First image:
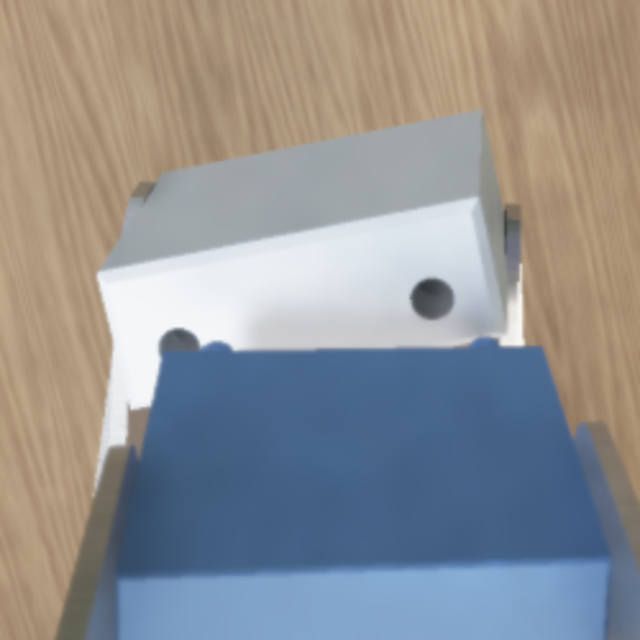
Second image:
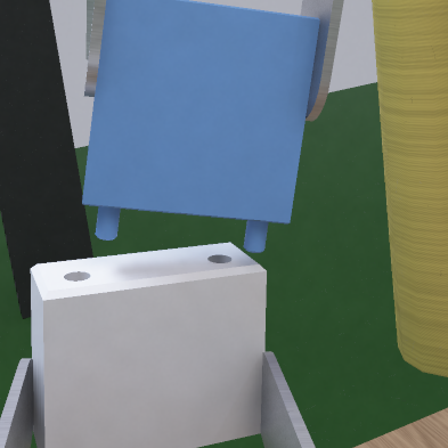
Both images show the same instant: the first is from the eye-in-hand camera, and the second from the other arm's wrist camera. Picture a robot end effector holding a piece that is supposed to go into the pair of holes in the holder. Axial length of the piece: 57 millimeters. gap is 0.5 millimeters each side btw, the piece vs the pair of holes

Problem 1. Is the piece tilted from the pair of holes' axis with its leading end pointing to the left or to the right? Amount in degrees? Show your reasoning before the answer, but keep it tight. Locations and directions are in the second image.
Leading end at (180, 244)
50 mm back along its center line: (208, 35)
If it were straight, that would be at (182, 33)
The difference has a component of 25.6 px to the right
At about 4.33 px/mm, that's 25.6 / 4.33 = 5.9 mm
Its tail end leans asin(5.9 / 50) = 7° that way, so its leading end points to the left
Final answer: Left, 7 degrees

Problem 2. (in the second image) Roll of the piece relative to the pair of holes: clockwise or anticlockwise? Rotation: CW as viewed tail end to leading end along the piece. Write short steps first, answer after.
Across its leading end, its midline runs from (95, 236) to (263, 251)
Matched to the pair of holes, that would run from (97, 243) to (257, 244)
So it's rolled about 14° clockwise
Final answer: Clockwise

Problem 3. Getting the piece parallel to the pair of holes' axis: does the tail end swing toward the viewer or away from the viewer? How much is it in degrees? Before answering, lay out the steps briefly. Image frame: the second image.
If it were straight, the piece would be seen about 71° from end-on
It's seen about 72° from end-on
Its tail end leans 72 - 71 = 1° away from the viewer, so its leading end points toward the viewer
Final answer: Toward, 1 degree
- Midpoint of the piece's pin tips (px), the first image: (351, 354)
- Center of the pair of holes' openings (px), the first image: (305, 323)
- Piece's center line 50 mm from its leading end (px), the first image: (364, 572)
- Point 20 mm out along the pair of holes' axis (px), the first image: (286, 391)
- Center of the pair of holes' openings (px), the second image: (151, 267)
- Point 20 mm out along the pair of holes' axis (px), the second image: (151, 185)
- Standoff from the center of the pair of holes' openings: 6.0 mm
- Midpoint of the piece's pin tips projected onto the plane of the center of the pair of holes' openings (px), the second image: (180, 268)
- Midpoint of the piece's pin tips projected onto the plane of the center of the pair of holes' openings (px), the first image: (355, 334)
